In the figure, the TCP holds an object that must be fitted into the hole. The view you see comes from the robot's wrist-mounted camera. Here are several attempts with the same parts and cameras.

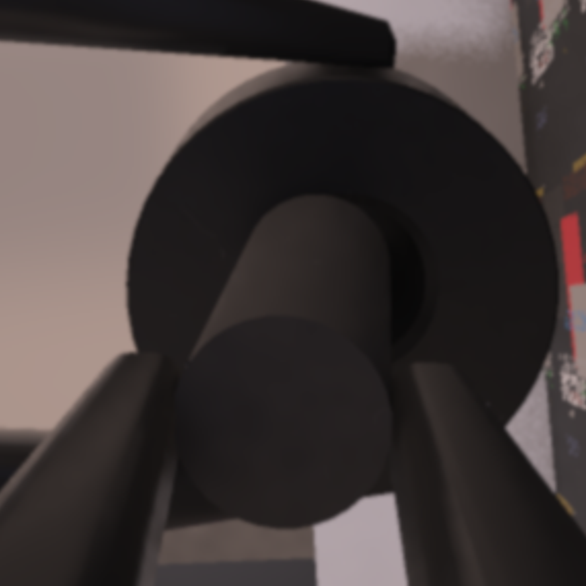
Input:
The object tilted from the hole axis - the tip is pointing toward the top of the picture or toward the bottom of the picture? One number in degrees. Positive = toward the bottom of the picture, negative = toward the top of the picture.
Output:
0

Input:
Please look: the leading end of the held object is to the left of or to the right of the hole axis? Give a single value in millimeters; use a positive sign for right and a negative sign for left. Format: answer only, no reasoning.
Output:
-4.7

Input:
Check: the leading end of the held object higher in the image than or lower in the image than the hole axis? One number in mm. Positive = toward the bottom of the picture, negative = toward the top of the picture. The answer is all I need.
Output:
-3.8

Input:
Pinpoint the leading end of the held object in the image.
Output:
[316, 266]

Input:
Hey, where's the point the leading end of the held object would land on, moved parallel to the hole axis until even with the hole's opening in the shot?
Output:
[316, 261]

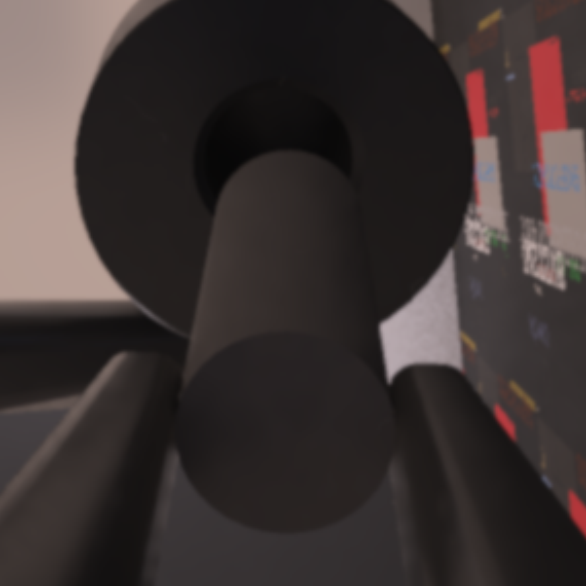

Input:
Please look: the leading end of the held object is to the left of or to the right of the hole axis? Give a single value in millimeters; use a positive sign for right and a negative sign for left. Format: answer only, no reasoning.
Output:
-0.7

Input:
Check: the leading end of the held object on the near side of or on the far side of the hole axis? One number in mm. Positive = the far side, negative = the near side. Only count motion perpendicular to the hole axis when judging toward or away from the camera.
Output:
3.1

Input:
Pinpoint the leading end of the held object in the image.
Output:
[288, 221]

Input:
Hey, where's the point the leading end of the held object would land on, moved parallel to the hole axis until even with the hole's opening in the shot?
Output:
[279, 180]

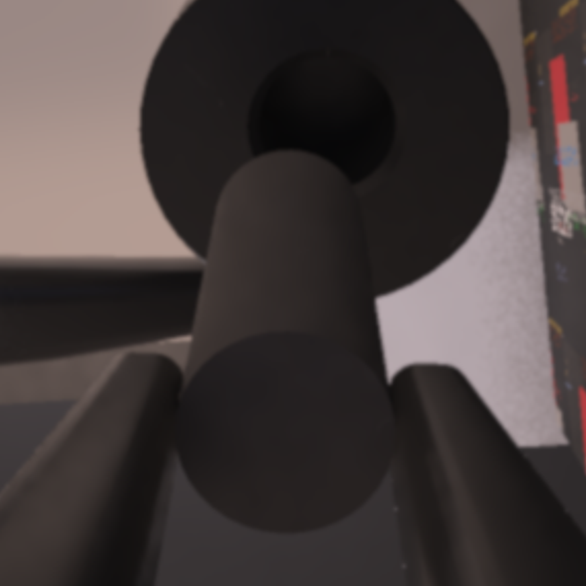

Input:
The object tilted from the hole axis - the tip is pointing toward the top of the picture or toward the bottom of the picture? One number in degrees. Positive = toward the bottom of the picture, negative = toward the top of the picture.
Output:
0

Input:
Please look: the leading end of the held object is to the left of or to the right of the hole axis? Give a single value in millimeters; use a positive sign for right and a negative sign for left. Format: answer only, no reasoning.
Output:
-6.8

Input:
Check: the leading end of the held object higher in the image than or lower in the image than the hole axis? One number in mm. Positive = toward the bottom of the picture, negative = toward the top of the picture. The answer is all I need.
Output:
4.6

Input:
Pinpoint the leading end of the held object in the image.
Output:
[288, 221]

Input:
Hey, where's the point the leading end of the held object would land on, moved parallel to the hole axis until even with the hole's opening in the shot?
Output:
[290, 150]

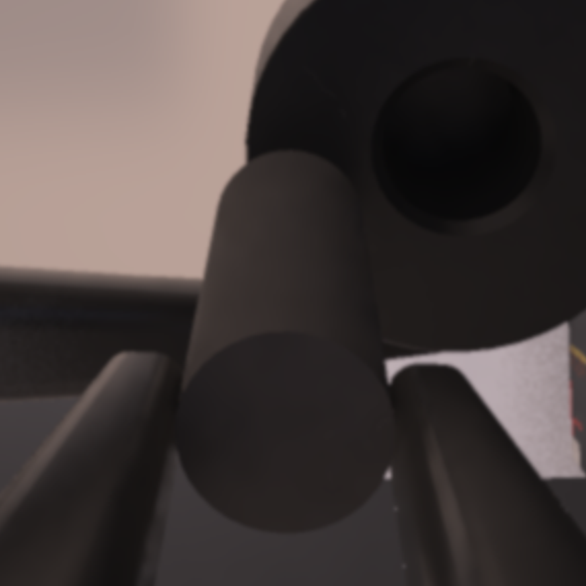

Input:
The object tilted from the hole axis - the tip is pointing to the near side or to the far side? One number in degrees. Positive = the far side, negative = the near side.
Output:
0

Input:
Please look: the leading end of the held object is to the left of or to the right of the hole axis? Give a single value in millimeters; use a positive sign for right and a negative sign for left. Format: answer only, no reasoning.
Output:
-29.5

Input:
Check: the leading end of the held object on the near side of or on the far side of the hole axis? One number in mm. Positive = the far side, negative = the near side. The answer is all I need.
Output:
2.8

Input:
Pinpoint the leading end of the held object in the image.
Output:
[288, 221]

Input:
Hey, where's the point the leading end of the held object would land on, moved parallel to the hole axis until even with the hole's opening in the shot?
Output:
[289, 201]

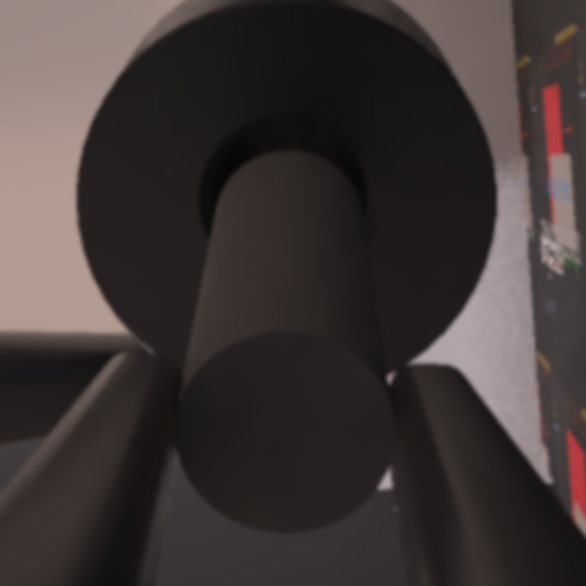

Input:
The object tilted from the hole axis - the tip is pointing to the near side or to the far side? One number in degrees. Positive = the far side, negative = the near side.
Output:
0

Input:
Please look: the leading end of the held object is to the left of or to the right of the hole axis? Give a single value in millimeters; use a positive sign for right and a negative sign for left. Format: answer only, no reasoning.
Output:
0.0

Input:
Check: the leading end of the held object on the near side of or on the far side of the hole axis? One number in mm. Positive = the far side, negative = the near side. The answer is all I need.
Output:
0.0

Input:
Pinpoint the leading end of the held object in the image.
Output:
[288, 221]

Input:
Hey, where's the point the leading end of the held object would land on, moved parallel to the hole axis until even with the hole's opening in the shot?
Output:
[289, 201]

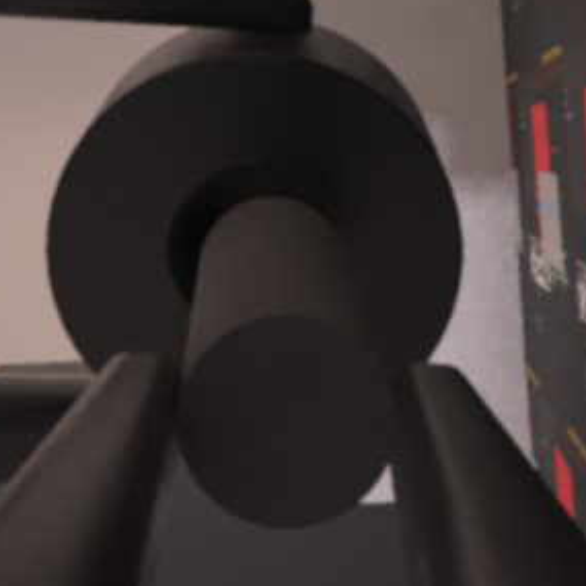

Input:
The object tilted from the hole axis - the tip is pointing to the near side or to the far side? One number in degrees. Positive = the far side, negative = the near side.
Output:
8

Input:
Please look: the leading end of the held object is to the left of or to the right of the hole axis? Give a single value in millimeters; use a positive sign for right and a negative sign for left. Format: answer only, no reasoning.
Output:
2.7

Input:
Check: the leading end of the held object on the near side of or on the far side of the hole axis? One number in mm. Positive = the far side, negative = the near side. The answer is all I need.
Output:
-1.2

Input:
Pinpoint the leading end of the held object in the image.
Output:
[272, 268]

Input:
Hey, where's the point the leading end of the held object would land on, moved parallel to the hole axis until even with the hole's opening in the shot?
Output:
[273, 246]

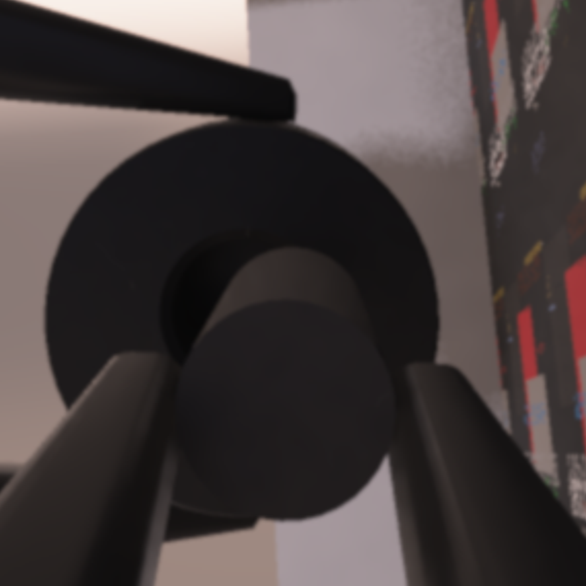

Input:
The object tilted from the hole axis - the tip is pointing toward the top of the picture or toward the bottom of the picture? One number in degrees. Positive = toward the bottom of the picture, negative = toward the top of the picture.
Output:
3

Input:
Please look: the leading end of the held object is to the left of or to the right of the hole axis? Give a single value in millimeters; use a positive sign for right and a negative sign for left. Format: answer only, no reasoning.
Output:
8.4

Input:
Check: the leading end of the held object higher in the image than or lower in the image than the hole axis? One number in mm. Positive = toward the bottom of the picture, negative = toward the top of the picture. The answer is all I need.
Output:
-2.8

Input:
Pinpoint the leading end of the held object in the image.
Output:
[292, 320]

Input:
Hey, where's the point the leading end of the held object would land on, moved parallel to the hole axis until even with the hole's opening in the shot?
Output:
[292, 298]
